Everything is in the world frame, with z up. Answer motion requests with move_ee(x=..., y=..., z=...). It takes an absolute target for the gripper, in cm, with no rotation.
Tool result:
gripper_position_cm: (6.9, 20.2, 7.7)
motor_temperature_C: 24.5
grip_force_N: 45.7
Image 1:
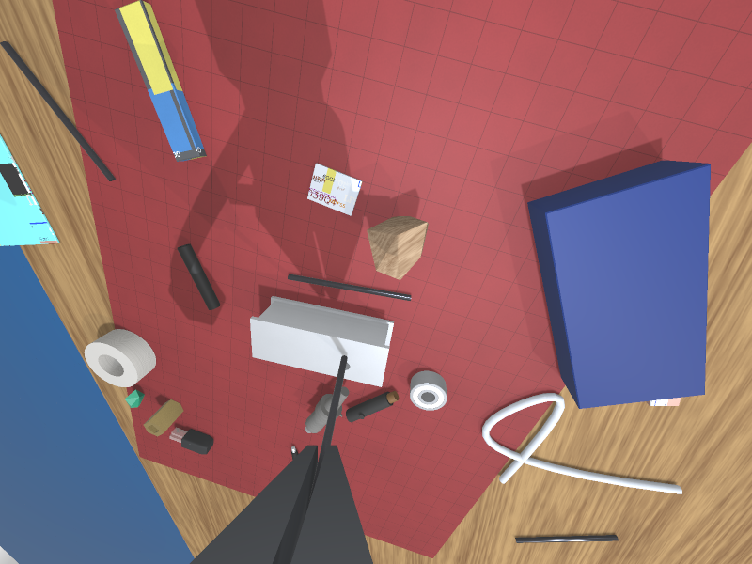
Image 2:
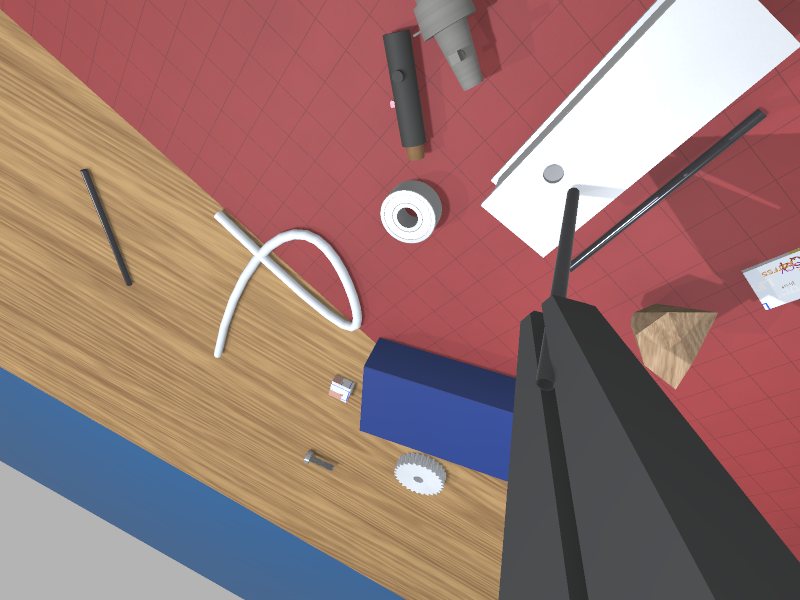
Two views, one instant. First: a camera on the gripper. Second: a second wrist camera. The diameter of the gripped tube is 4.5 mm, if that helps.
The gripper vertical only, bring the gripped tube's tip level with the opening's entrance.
move_ee(x=6.9, y=20.2, z=7.4)
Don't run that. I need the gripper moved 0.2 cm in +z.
move_ee(x=6.9, y=20.2, z=7.9)
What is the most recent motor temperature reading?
24.5 C
